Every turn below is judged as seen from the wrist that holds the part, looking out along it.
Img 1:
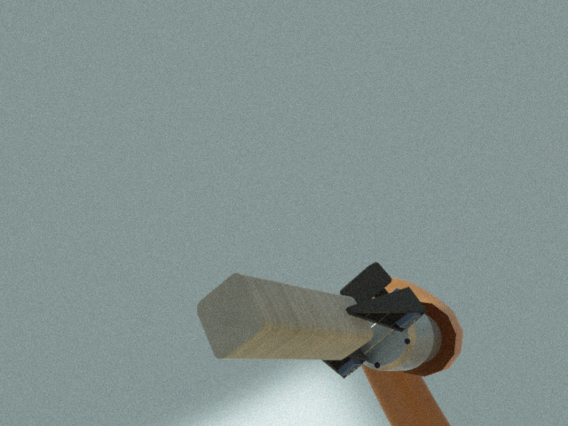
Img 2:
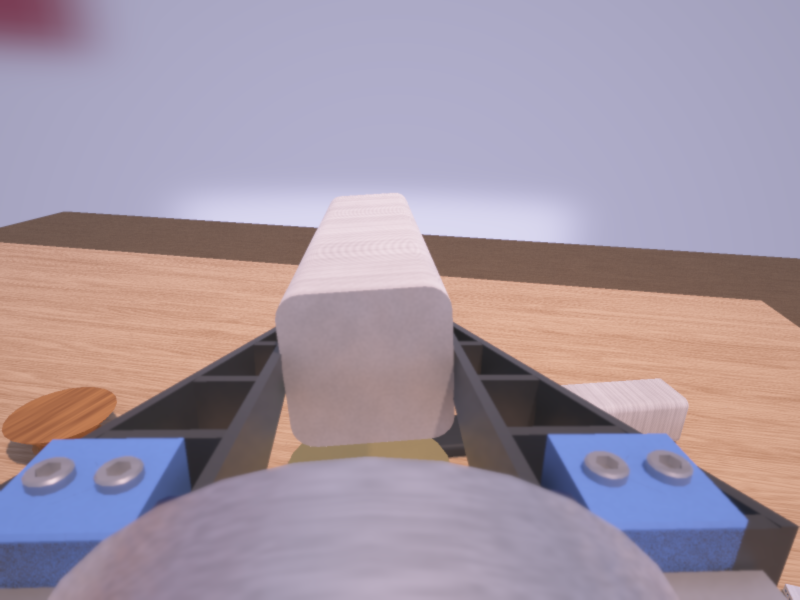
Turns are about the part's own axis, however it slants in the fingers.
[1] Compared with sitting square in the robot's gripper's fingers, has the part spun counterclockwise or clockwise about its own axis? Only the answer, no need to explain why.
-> Counterclockwise
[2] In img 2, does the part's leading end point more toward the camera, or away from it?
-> Away
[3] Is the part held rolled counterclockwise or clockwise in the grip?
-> Counterclockwise
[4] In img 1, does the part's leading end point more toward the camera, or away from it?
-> Toward
